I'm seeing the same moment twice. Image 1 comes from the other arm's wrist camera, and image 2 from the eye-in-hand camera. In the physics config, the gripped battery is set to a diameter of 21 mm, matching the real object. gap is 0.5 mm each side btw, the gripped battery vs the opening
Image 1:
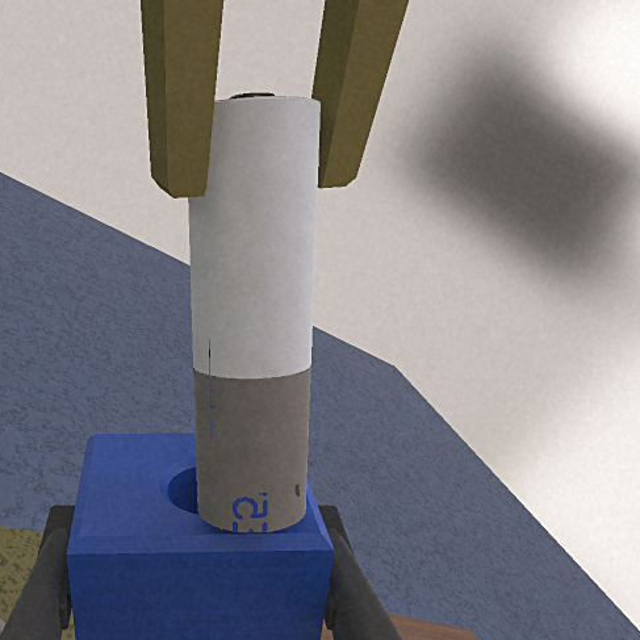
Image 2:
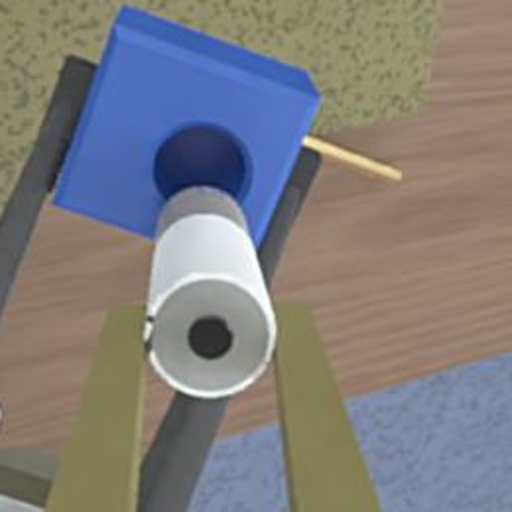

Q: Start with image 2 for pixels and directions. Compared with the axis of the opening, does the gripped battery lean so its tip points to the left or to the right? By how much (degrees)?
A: left, 1°

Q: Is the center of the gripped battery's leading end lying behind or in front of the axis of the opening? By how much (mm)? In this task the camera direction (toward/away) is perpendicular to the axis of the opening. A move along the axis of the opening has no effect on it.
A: behind, 13.7 mm

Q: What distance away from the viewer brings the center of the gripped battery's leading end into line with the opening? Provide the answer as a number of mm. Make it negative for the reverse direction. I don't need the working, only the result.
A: -13.7

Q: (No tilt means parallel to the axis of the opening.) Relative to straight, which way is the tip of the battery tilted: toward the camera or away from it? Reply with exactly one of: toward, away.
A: away

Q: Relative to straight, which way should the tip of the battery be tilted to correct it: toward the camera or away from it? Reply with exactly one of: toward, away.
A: toward
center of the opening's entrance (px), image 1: [218, 483]
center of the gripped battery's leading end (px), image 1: [251, 509]
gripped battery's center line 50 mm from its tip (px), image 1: [251, 240]
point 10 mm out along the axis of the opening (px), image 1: [220, 442]
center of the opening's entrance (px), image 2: [199, 173]
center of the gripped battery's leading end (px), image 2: [201, 230]
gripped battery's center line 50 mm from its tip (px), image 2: [207, 296]
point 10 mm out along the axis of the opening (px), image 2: [199, 188]
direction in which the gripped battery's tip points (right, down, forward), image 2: [-0.02, -0.16, 0.99]
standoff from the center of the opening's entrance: 1.6 mm
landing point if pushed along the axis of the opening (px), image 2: [201, 227]
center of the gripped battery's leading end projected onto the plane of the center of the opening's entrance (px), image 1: [250, 516]

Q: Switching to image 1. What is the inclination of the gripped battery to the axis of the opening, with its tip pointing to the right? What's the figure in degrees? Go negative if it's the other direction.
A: 3

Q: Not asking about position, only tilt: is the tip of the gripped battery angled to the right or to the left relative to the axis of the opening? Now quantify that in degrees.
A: right, 3°

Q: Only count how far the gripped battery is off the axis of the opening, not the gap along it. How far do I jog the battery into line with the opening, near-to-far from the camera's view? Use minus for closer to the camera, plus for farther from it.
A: +11.8 mm
